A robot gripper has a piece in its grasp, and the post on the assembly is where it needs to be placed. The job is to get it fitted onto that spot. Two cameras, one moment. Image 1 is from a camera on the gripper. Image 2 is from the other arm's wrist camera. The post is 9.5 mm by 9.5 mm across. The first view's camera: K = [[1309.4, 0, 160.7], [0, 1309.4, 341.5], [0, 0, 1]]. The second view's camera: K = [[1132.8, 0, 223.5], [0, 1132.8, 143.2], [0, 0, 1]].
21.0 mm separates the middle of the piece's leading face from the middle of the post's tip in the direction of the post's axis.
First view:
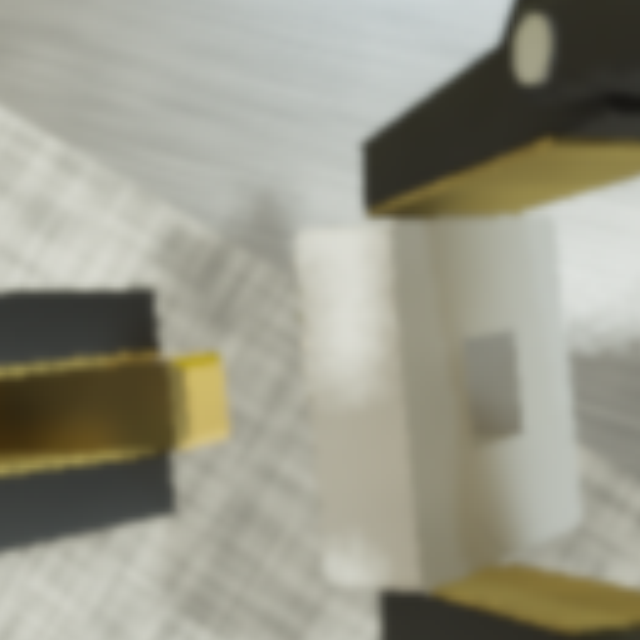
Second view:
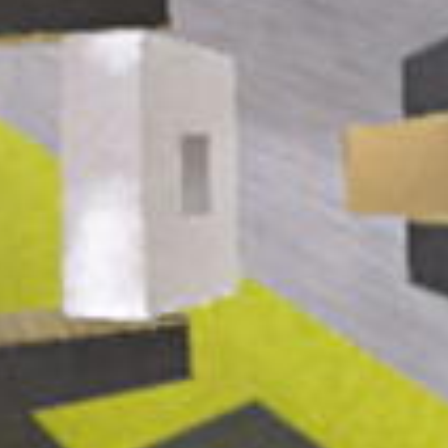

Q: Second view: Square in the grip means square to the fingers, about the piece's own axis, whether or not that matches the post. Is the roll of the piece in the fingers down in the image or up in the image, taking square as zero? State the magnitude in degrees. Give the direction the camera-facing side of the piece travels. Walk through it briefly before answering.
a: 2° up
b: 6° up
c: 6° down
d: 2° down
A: Across its leading end, its midline runs from (194, 44) to (197, 305)
Square in the fingers, that would run from (189, 43) to (202, 302)
So it's rolled about 6° up in the image
Answer: b
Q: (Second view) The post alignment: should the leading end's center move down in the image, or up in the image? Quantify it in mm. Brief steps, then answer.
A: Leading end at (195, 174), post at (354, 171)
Gap along the axis ≈ 21.0 mm
Pushed straight on, it lands at (362, 169)
Its miss has a component of 1.7 px up in the image
Scale that way ≈ 8.99 px/mm
Offset = 1.7 / 8.99 = 0.2 mm
Answer: down, 0.2 mm
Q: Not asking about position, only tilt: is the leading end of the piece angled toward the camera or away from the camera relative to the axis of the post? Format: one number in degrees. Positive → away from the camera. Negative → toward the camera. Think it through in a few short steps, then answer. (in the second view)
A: Leading end at (195, 174)
10 mm back along its center line: (119, 175)
If it were straight, that would be at (124, 176)
The difference has a component of 4.7 px toward the camera
At about 4.15 px/mm, that's 4.7 / 4.15 = 1.1 mm
Its tail end leans asin(1.1 / 10) = 6° that way, so its leading end points away from the camera
Answer: 6
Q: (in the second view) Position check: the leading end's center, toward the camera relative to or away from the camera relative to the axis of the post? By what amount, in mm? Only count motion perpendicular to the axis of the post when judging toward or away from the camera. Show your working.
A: The second view: leading end at (195, 174), post at (354, 171)
The first view: leading end at (402, 390), post at (207, 399)
Let g be the gap along the axis, d the offset away from the second view's camera, and s the offset downward in the second view
s ≈ -0.2 mm
In the second view it looks 19.0 mm out along the axis: 0.95 g - 0.33 d = 19.0
In the first view it looks 18.8 mm out along the axis: 0.83 g + 0.55 d - 0.05 s = 18.8
Solving: g = 20.9 mm, d = 2.6 mm
Answer: away, 2.6 mm
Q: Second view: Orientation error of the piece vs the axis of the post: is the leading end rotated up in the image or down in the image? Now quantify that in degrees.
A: 0°
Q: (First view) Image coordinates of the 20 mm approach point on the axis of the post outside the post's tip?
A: (381, 391)
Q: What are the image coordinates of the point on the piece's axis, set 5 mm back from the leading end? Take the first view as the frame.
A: (448, 388)
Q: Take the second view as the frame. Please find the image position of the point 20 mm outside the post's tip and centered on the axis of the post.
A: (193, 175)
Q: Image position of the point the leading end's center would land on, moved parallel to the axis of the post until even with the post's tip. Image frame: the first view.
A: (220, 398)
